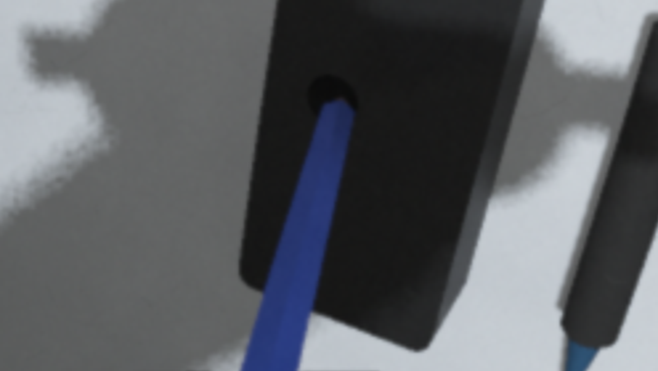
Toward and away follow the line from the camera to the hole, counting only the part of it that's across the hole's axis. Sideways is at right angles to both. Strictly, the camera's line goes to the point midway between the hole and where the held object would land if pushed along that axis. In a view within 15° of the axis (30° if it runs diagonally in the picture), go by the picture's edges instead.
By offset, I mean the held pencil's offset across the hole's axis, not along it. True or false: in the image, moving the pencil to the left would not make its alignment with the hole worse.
True

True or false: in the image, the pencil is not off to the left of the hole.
True

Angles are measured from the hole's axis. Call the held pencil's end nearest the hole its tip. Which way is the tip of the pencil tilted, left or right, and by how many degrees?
Left, 7 degrees

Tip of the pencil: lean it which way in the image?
Right

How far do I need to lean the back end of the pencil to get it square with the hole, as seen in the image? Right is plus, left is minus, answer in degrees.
-7°

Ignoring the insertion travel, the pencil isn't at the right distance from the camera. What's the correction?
Move it farther from the camera.

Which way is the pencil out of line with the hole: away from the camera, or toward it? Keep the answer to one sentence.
It is out of line toward the camera.

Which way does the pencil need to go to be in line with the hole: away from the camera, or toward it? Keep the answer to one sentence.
It needs to go away from the camera.

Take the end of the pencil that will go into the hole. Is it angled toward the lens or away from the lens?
Away from the lens
